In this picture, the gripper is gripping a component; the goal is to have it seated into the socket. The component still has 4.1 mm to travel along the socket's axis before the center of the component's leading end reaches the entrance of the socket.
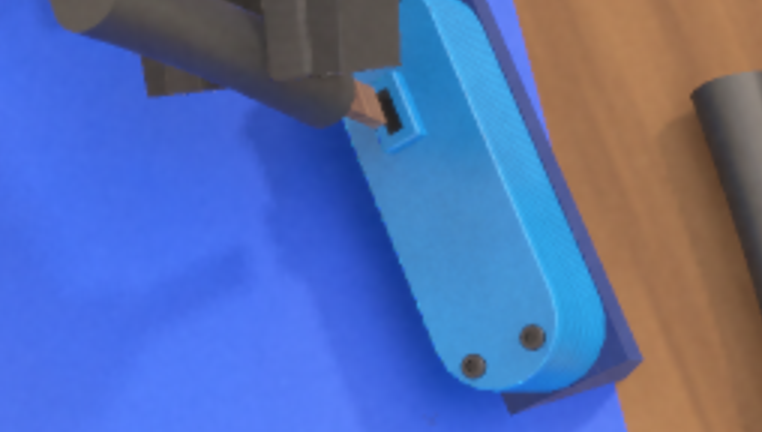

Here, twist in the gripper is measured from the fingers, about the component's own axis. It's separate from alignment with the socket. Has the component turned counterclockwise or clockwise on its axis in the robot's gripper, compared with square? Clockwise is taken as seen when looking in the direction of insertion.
Counterclockwise

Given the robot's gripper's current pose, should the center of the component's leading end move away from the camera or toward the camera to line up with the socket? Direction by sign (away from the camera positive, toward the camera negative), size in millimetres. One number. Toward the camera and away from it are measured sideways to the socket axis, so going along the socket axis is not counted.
-0.1

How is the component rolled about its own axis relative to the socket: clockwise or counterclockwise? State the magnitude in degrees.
0°

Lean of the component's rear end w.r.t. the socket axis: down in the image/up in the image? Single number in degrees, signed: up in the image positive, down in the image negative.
5

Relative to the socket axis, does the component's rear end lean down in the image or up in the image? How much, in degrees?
5° up

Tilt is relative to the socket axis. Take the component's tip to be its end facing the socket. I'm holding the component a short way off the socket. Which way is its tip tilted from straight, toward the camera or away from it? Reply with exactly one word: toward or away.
toward

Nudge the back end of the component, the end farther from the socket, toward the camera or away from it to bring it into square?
Toward the camera

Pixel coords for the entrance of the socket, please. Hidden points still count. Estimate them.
(388, 111)

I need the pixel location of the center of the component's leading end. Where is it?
(375, 108)

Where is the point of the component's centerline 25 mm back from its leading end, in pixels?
(291, 72)

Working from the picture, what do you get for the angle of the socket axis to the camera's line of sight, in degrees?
30

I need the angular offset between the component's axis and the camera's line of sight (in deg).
33

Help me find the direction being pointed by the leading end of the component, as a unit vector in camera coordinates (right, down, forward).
[0.61, 0.14, 0.78]

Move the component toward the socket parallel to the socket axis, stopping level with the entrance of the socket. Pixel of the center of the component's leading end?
(387, 111)
